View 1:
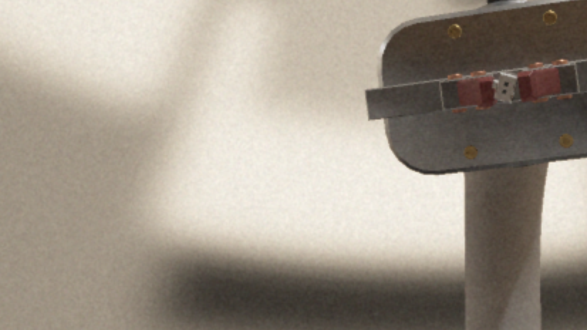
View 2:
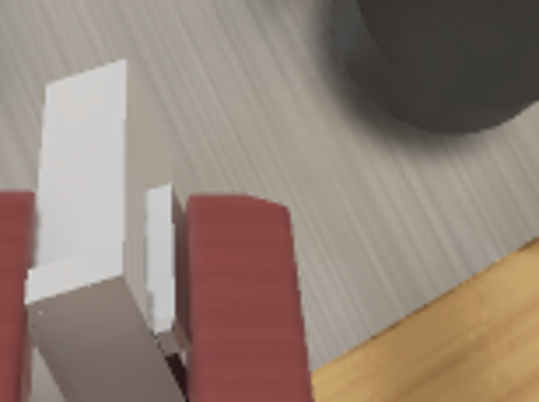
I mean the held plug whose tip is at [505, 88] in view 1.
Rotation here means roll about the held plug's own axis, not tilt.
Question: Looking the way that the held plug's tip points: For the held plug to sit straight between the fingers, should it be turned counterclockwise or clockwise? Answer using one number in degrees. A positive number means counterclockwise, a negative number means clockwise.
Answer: -22
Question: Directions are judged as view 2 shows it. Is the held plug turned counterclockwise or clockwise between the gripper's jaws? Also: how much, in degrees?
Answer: counterclockwise, 22°
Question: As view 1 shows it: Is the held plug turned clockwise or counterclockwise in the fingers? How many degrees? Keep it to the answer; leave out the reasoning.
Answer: clockwise, 22°
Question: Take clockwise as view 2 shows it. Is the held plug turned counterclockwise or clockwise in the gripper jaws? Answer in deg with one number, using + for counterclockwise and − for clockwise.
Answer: 22
